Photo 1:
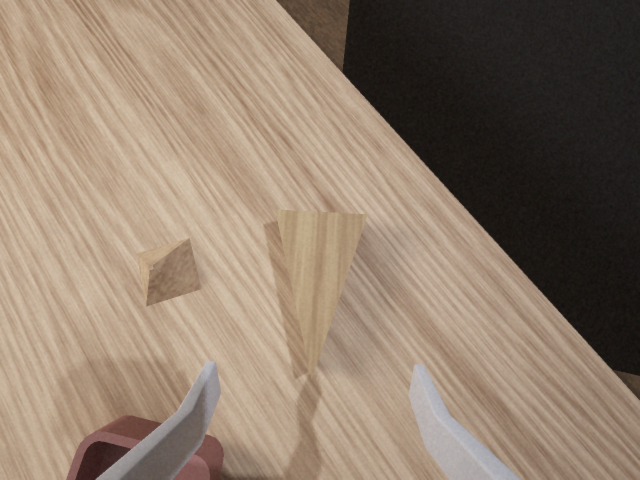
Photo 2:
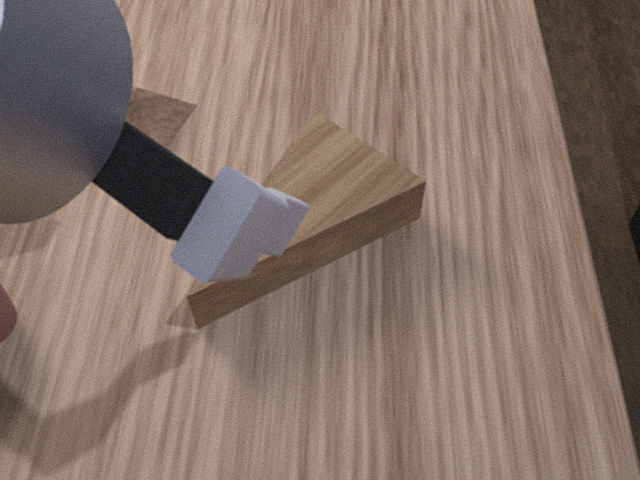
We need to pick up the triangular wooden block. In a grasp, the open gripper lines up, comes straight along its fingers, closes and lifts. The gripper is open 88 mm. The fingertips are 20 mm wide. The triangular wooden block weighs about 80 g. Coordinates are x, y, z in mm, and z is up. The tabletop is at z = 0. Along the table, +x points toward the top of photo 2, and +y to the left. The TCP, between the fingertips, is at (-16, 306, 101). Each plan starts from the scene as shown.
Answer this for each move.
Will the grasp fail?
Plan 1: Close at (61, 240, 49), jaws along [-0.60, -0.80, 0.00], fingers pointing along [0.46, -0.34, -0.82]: Yes
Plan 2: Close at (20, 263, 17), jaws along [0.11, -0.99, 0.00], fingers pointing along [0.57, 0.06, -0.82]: Yes
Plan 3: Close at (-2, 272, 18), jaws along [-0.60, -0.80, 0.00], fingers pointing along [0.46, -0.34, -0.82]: No
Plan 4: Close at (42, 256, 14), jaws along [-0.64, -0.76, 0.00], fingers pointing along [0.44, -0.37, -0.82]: No
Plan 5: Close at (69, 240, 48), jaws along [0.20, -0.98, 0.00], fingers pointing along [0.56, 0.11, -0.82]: Yes
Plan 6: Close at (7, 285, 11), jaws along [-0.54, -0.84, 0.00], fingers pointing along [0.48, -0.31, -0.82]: No
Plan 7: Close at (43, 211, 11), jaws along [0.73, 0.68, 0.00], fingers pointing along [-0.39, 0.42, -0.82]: Yes
